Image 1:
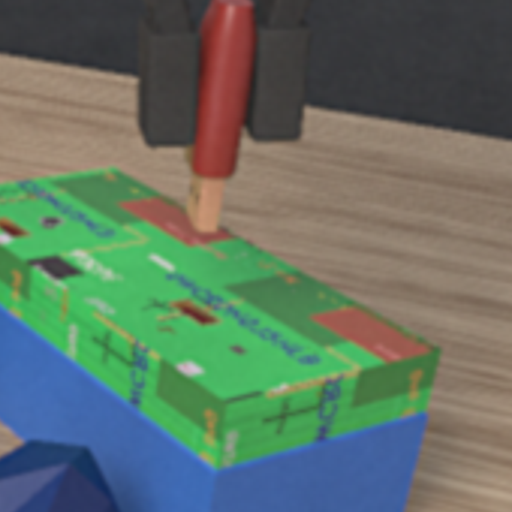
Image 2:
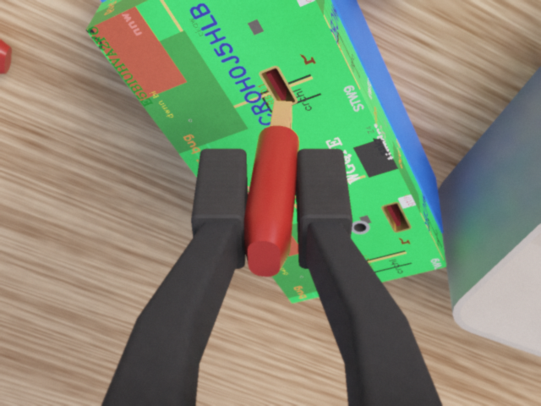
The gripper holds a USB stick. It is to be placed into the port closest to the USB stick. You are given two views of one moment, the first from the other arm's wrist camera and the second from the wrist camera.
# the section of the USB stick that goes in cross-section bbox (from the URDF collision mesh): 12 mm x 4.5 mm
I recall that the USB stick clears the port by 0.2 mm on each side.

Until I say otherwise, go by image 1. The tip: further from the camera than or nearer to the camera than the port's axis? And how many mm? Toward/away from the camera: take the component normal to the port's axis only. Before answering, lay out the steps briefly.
Image 1: tip at (201, 221), port at (194, 312)
Image 2: tip at (282, 120), port at (278, 87)
Let g be the gap along the axis, d the offset away from image 1's camera, and s the offset to the right in image 1
s ≈ -1.4 mm
In image 1 it looks 19.1 mm out along the axis: 0.91 g + 0.4 d = 19.1
In image 2 it looks 7.8 mm out along the axis: 0.56 g + 0.82 d - 0.1 s = 7.8
Solving: g = 24.1 mm, d = -7.1 mm
Answer: nearer, 7.1 mm
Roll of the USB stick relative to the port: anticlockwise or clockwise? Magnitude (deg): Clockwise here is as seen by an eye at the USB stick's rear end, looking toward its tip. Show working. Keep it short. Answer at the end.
Across its tip, its midline runs from (190, 221) to (211, 222)
Matched to the port, that would run from (192, 223) to (209, 220)
So it's rolled about 27° clockwise
Answer: clockwise, 27°
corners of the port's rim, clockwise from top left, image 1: (170, 303), (186, 300), (220, 321), (202, 325)
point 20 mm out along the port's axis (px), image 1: (206, 228)
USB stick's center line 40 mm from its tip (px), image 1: (229, 28)
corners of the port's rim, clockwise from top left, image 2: (260, 73), (276, 67), (295, 101), (280, 107)
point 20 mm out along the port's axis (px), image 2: (272, 131)
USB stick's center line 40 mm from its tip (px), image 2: (266, 238)
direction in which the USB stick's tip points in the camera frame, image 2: [0.09, -0.68, 0.73]
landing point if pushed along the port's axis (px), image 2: (289, 67)
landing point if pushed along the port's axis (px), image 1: (186, 325)
